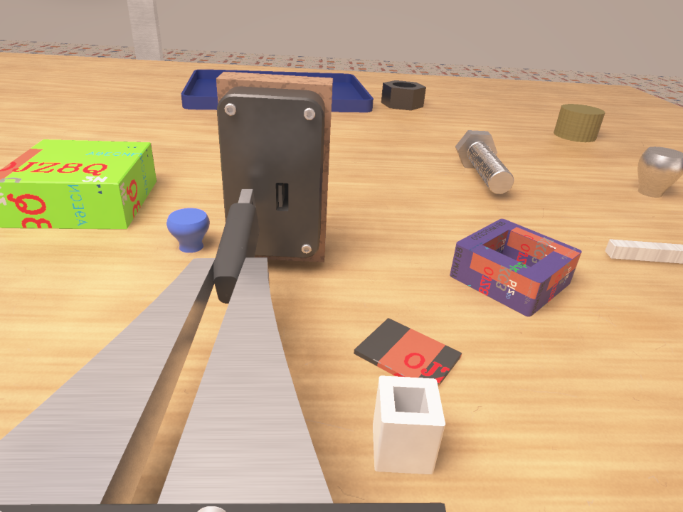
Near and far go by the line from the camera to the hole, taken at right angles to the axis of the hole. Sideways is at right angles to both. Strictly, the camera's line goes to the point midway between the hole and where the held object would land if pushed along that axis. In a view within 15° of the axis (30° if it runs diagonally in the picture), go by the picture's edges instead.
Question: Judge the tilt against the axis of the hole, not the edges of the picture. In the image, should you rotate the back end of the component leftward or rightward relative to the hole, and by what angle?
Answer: Leftward, 4°
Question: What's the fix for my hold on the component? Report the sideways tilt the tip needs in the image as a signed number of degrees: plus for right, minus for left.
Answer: 4°
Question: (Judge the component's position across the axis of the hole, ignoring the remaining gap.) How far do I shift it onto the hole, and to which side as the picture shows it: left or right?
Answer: 12 mm to the right
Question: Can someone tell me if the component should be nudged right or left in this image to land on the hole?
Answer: It should be nudged right.
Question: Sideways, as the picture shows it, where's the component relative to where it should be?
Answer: Too far left
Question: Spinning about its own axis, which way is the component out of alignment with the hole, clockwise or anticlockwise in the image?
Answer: It's out anticlockwise.
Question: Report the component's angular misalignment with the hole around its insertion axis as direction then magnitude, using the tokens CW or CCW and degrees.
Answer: CCW 4
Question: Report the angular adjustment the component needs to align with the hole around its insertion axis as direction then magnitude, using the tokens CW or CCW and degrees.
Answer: CW 4
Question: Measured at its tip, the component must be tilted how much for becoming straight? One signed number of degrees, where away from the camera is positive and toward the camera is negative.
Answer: +8°
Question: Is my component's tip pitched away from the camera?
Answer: No.
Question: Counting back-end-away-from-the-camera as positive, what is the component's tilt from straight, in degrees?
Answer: 8 degrees
